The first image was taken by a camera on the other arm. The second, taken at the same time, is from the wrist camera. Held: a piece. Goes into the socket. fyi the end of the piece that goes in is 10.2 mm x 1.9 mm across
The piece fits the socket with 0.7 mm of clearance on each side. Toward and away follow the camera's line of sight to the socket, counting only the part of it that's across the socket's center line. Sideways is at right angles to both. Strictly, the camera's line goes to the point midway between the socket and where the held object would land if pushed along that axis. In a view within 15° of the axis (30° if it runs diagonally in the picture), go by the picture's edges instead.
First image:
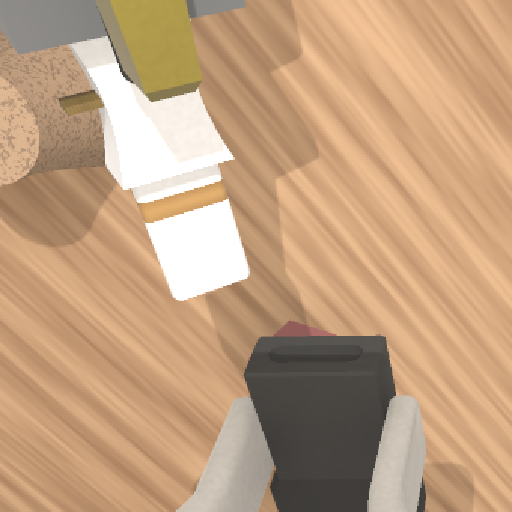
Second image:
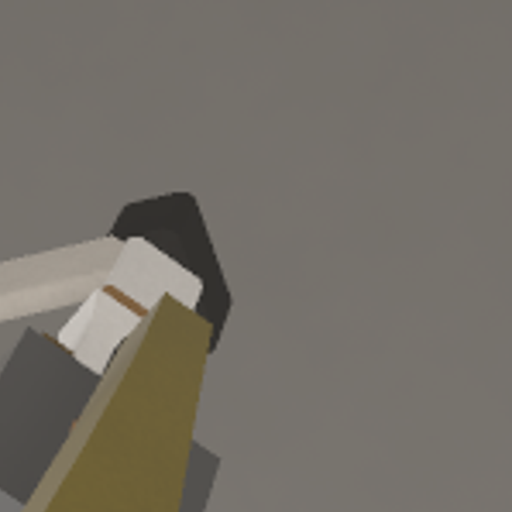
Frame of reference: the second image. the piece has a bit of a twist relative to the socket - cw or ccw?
ccw
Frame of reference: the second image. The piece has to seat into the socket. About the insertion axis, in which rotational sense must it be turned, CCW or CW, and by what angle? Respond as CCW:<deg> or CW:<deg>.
CW:36
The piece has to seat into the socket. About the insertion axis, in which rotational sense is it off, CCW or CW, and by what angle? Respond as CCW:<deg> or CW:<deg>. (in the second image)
CCW:36
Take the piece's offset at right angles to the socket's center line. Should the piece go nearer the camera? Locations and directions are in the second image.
No
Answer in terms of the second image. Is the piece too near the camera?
Yes
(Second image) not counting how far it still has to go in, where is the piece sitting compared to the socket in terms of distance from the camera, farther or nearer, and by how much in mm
nearer, 18.8 mm
